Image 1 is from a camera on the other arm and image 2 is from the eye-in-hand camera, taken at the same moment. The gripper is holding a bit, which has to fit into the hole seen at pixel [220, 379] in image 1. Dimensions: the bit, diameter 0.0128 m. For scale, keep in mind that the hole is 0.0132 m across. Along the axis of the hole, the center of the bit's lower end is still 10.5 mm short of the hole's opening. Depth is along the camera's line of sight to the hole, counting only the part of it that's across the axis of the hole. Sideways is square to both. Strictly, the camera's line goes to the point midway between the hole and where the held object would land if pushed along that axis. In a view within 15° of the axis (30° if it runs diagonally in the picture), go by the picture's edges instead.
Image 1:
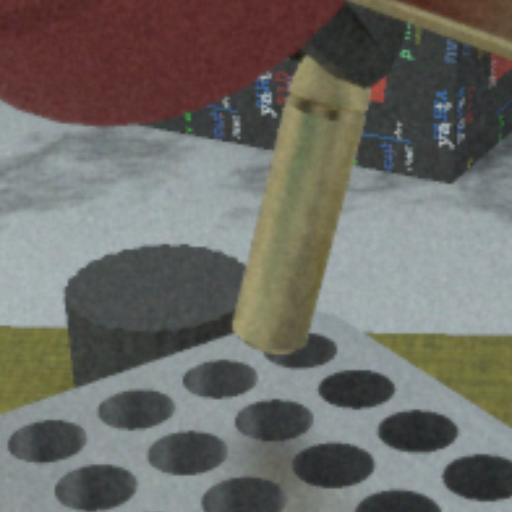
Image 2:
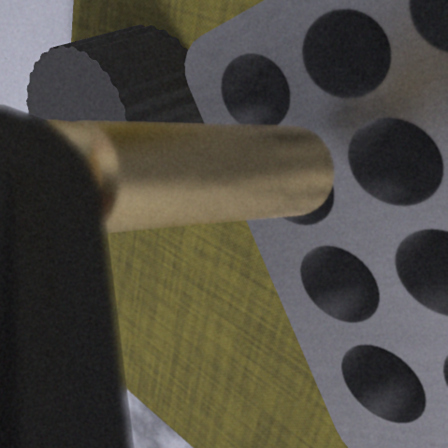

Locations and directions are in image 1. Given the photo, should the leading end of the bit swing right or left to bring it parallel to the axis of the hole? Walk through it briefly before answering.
Leading end at x=267, y=340
30 mm back along its center line: x=310, y=170
If it were straight, that would be at x=261, y=172
The difference has a component of 49.9 px right
At about 6.33 px/mm, that's 49.9 / 6.33 = 7.9 mm
Its back end leans asin(7.9 / 30) = 15° that way, so its leading end points left
=> Right
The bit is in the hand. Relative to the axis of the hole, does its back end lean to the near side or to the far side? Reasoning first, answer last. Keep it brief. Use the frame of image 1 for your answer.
If it were straight, the bit would be seen about 61° from end-on
It's seen about 67° from end-on
Its back end leans 67 - 61 = 6° to the far side, so its leading end points to the near side
=> Far side
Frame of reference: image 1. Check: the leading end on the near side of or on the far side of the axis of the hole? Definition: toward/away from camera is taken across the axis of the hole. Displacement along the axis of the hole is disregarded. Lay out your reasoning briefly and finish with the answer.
Image 1: leading end at x=267, y=340, hole at x=220, y=379
Image 2: leading end at x=297, y=170, hole at x=295, y=187
Let g be the gap along the axis, d the offset away from image 1's camera, and s the offset to the right in image 1
s ≈ 8.3 mm
In image 1 it looks 6.0 mm out along the axis: 0.87 g + 0.5 d - 0.01 s = 6.0
In image 2 it looks -1.9 mm across the axis (down is positive): -0.68 d - 0.73 s = -1.9
Solving: g = 10.5 mm, d = -6.1 mm
=> Near side
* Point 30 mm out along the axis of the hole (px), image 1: x=211, y=220
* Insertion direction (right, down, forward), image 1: [0.05, 0.84, 0.55]
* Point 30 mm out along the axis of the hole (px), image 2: x=172, y=252
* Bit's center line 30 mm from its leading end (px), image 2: x=146, y=175
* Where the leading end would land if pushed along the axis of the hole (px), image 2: x=337, y=150
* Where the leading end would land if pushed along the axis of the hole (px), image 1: x=269, y=394
